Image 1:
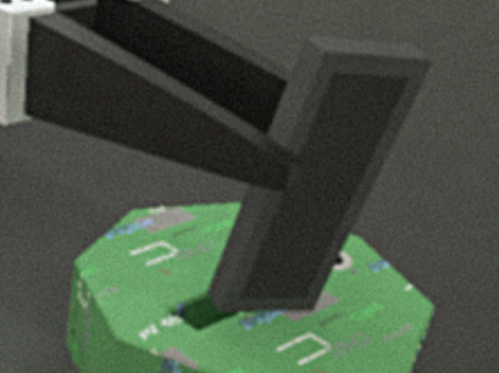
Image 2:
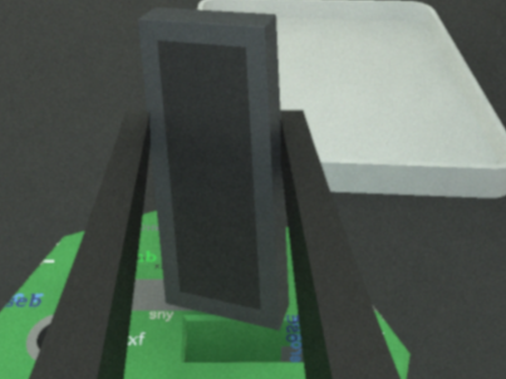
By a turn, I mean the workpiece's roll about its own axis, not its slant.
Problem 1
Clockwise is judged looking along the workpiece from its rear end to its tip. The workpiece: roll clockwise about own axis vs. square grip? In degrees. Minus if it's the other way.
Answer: 21.5
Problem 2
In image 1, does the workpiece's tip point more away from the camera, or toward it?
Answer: away
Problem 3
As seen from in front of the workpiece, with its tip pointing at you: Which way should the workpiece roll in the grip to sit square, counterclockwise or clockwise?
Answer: clockwise
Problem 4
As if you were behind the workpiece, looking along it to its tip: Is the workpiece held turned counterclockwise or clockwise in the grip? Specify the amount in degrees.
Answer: 21.5° clockwise
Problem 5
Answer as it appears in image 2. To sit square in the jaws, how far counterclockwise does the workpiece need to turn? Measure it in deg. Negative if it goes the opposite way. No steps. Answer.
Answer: 21.5
